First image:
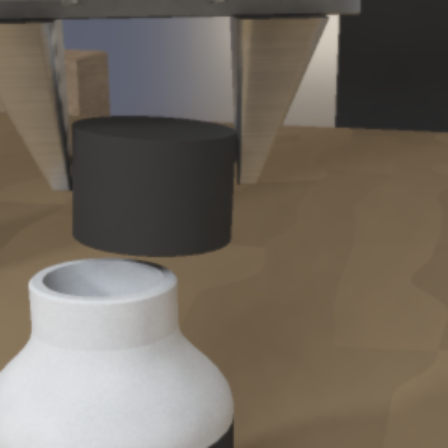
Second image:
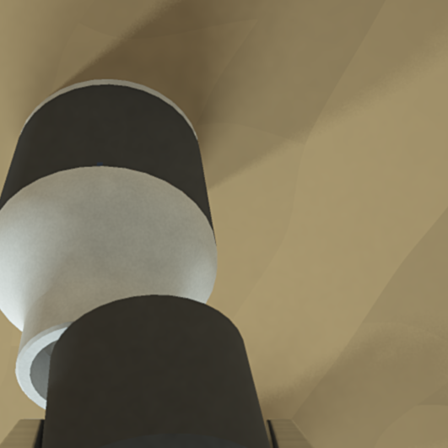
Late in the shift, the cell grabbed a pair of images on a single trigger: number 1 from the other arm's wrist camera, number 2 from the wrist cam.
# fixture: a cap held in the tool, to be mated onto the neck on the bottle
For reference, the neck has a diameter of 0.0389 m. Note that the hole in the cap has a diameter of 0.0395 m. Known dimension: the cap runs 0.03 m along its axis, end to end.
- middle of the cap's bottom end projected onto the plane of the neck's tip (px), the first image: (153, 261)
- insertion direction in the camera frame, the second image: [-0.03, -0.52, 0.86]
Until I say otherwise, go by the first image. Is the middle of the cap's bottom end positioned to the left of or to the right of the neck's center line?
right
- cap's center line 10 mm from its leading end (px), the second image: (151, 404)
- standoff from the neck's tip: 7.5 mm
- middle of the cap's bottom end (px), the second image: (148, 364)
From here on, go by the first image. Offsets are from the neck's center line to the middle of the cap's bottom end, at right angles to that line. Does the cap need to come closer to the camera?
Yes.
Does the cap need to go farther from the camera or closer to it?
Closer to the camera, by 13.5 mm.
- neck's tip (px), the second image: (95, 376)
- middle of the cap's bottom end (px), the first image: (152, 236)
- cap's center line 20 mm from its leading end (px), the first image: (154, 164)
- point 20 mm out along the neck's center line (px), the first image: (100, 204)
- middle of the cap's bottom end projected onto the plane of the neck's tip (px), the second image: (148, 336)
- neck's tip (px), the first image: (103, 277)
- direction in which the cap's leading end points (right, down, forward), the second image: [-0.08, -0.50, 0.86]
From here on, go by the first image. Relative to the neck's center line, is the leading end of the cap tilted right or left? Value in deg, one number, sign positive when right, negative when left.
-3
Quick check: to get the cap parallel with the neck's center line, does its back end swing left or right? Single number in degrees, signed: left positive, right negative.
3
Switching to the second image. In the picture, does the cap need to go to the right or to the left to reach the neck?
It needs to go to the left.
